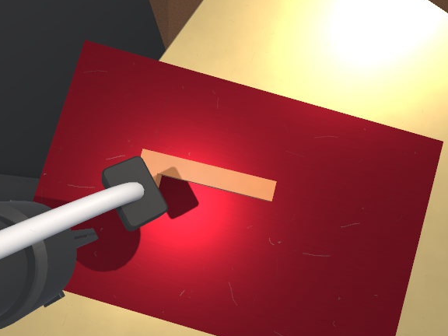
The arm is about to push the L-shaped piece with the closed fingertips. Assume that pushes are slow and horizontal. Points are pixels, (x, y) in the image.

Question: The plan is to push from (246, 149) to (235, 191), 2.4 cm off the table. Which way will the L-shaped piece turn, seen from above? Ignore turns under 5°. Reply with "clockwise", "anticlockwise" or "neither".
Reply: clockwise

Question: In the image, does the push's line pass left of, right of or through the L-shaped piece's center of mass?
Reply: Right of it

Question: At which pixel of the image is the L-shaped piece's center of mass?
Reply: (190, 180)

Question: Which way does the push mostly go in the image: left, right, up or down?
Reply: down
